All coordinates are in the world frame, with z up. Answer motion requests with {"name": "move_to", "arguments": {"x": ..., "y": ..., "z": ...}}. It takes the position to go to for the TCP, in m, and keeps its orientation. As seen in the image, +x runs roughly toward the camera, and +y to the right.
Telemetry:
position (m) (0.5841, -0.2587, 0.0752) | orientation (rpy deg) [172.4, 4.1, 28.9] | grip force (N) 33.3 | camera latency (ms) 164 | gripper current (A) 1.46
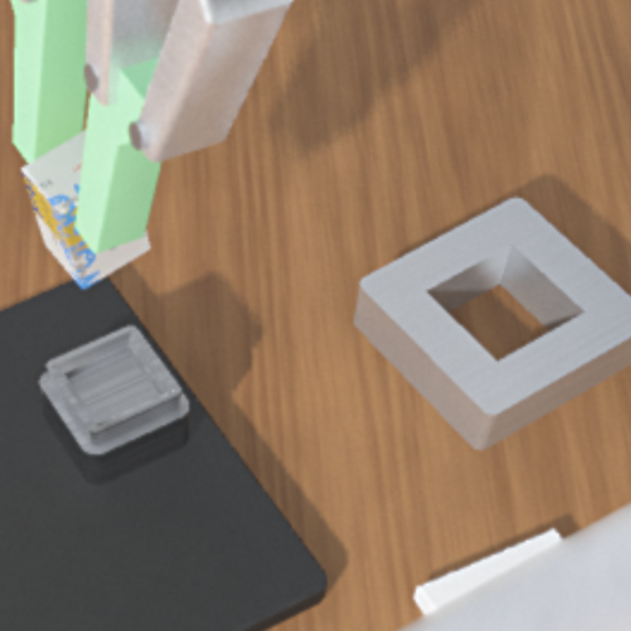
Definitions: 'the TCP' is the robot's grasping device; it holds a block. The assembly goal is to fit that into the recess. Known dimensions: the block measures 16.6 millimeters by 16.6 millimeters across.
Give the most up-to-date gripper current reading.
1.46 A
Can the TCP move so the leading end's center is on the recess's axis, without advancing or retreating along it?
{"name": "move_to", "arguments": {"x": 0.5881, "y": -0.2567, "z": 0.0752}}
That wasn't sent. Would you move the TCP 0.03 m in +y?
{"name": "move_to", "arguments": {"x": 0.5841, "y": -0.2287, "z": 0.0752}}
